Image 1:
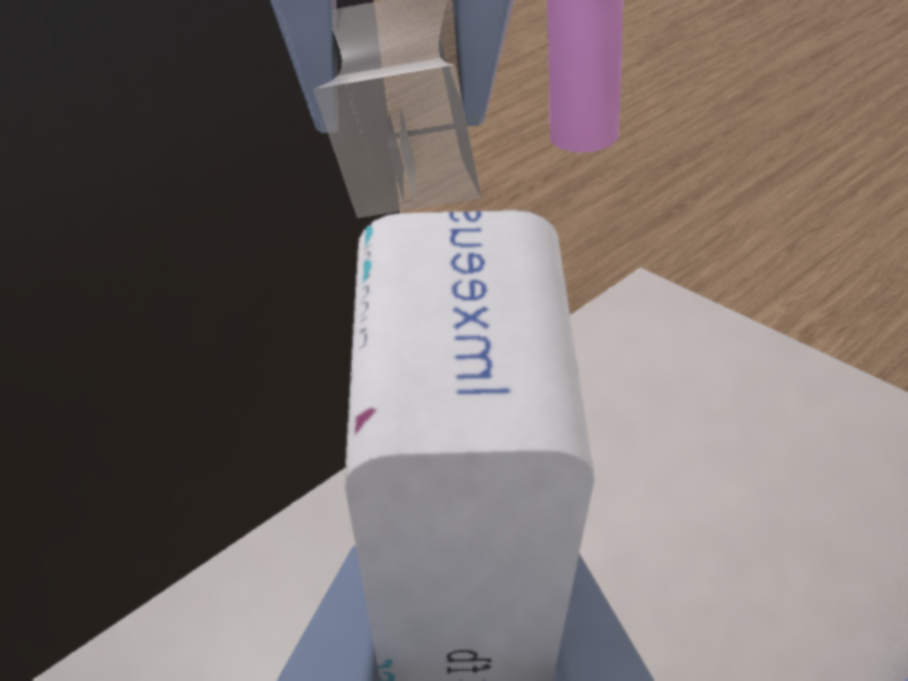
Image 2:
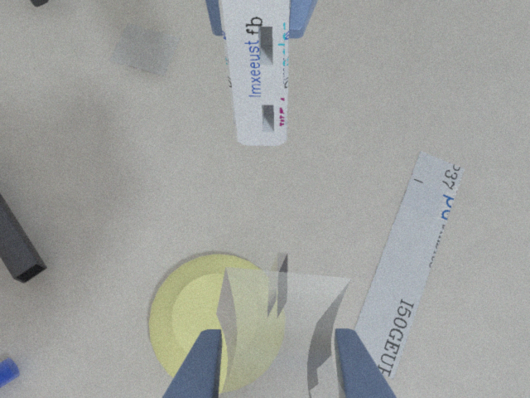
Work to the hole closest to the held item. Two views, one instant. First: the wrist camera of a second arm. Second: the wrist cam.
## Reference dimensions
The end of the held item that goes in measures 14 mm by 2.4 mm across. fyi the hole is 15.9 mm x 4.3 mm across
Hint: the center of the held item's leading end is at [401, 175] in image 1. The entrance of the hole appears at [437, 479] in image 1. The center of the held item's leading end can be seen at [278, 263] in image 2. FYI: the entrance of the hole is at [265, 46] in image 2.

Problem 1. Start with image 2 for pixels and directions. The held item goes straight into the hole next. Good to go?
No. Roll the held item 9.6° counterclockwise, as seen from its tail end. Move the held item 5.8 mm left and 2.9 mm to the near side. Then push it straight in.
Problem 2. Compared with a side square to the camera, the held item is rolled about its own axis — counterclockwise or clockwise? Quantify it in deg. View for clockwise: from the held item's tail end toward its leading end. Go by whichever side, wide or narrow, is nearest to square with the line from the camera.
8.7° clockwise
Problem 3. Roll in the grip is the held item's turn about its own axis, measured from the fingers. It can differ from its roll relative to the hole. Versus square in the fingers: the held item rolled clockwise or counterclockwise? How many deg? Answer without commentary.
9.6° clockwise
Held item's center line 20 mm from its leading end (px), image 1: [402, 114]
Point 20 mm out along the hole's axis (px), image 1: [434, 368]
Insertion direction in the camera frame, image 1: [0.03, 0.76, -0.65]
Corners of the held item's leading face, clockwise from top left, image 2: [277, 251], [287, 252], [278, 273], [269, 272]
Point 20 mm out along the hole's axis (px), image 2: [263, 96]
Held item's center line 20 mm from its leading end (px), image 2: [275, 344]
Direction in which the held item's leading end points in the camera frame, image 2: [0.04, -0.87, 0.50]
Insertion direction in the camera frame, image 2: [0.04, -0.87, 0.50]
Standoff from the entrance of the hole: 70.7 mm
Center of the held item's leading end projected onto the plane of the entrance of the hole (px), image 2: [284, 54]
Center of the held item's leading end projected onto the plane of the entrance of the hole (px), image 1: [397, 492]
